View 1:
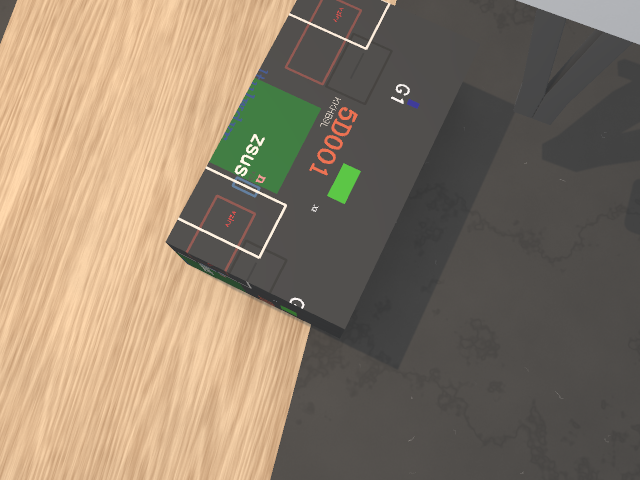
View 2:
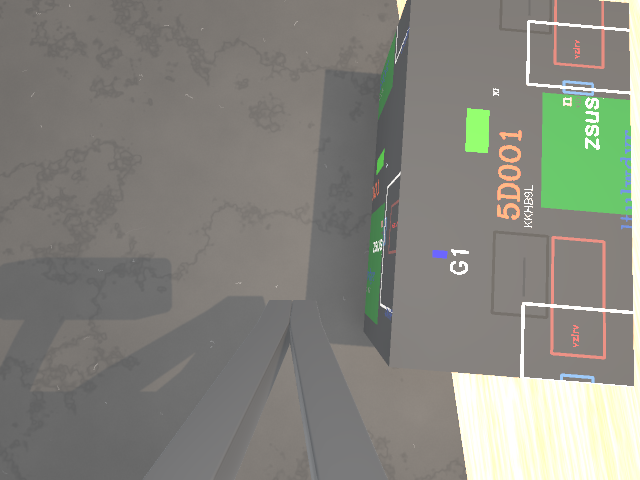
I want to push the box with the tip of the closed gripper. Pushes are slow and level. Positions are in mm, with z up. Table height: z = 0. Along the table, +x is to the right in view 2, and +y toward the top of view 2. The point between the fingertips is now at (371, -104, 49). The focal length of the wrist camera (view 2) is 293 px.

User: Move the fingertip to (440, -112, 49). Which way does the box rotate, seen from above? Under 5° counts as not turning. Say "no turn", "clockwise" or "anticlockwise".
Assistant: anticlockwise
